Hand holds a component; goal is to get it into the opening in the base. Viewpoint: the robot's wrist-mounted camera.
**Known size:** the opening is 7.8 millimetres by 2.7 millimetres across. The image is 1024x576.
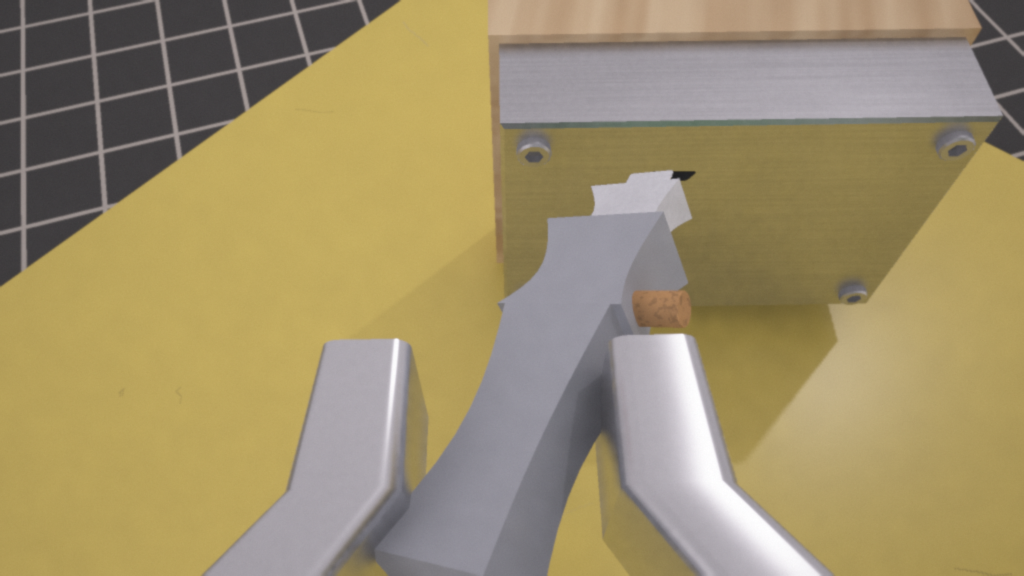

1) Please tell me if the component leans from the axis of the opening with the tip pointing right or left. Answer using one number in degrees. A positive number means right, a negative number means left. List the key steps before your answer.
Tip at (653, 176)
50 mm back along its center line: (523, 441)
If it were straight, that would be at (700, 504)
The difference has a component of 157.5 px left
At about 8.66 px/mm, that's 157.5 / 8.66 = 18.2 mm
Its tail end leans asin(18.2 / 50) = 21° that way, so its tip points right
Answer: 21
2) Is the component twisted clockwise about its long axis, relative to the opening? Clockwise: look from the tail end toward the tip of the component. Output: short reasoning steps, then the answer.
Across its tip, its midline runs from (633, 178) to (673, 174)
Matched to the opening, that would run from (632, 170) to (674, 183)
So it's rolled about 26° counterclockwise
Answer: no
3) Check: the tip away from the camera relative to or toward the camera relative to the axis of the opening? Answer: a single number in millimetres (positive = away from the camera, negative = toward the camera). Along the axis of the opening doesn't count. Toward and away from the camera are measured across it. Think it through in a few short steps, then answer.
Tip at (653, 176), opening at (672, 176)
Gap along the axis ≈ 11.5 mm
Pushed straight in, it lands at (645, 121)
Its miss has a component of 59.0 px toward the camera
Scale that way ≈ 3.98 px/mm
Offset = 59.0 / 3.98 = 14.8 mm
Answer: -14.8
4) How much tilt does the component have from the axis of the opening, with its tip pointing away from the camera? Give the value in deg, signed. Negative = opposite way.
16
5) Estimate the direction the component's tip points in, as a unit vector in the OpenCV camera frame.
[0.40, -0.68, 0.61]
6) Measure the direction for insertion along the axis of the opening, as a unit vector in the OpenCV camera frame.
[-0.02, -0.85, 0.53]
